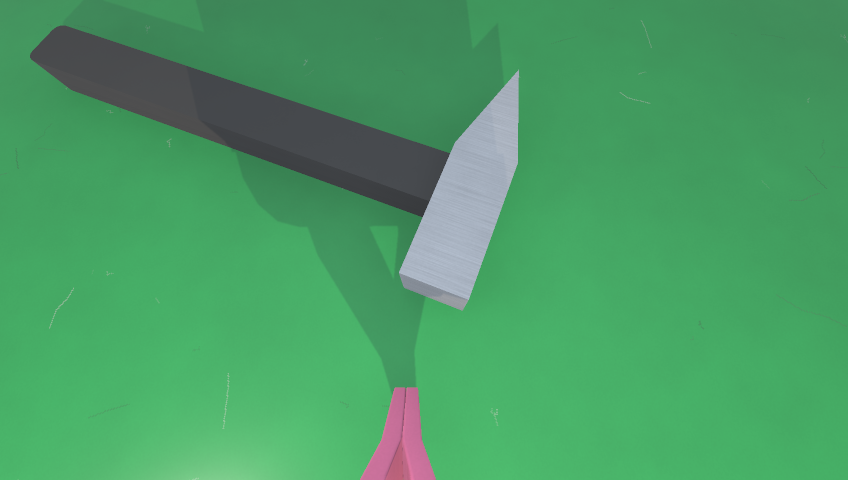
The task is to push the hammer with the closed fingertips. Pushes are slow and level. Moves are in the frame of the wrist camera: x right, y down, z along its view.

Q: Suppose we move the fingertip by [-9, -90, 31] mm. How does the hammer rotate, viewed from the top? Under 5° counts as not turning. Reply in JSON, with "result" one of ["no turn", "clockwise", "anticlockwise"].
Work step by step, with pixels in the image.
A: The push goes from [406, 408] to [391, 196].
In the image, it goes mostly up.
The center of mass is at [437, 191].
The push's line passes left of the center of mass.
Pushing up, left of the center of mass, turns it clockwise.
Answer: {"result": "clockwise"}
